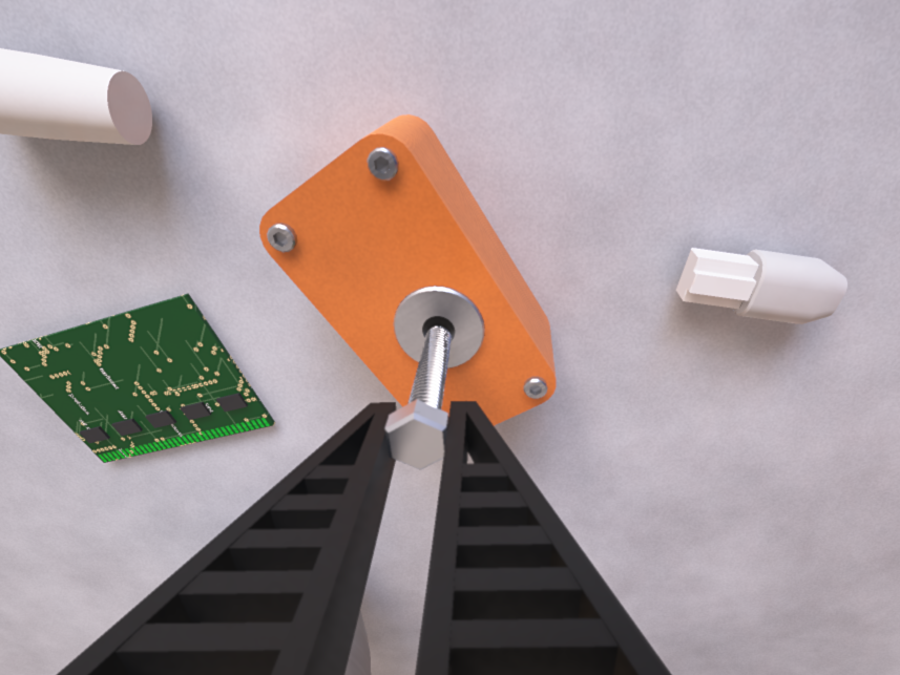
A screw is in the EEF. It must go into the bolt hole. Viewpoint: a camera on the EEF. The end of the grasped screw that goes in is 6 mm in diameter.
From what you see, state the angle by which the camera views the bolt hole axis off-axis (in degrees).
29
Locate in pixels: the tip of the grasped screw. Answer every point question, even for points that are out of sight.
(438, 338)
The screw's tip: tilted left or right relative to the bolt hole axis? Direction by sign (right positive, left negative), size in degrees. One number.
-1
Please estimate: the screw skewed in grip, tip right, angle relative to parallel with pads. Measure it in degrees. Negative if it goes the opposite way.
0
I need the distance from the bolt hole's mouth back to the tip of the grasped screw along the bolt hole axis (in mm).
0.5
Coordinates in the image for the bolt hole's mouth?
(438, 330)
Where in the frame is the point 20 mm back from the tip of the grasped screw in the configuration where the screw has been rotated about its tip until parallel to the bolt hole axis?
(425, 388)
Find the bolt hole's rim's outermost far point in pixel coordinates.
(435, 344)
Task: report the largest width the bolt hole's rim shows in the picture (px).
33
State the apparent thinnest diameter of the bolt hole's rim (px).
29
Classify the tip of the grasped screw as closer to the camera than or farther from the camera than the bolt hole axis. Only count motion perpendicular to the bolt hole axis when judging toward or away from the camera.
farther
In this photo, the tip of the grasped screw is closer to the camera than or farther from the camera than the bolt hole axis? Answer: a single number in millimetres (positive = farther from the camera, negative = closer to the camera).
+1.5
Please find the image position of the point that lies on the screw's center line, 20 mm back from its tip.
(430, 379)
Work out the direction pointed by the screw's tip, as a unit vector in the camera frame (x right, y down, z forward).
[0.00, -0.49, 0.87]
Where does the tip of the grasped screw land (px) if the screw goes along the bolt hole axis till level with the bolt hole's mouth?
(439, 337)
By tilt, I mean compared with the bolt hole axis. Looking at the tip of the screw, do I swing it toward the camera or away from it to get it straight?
Toward
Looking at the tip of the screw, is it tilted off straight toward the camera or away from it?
Away
